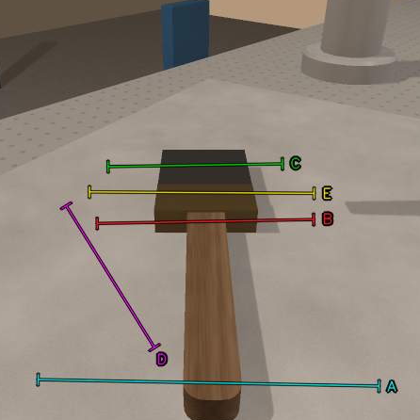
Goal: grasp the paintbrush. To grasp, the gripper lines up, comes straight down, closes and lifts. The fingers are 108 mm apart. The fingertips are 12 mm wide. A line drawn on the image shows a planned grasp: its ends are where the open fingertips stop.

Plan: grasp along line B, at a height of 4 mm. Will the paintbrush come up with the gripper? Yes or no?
Yes
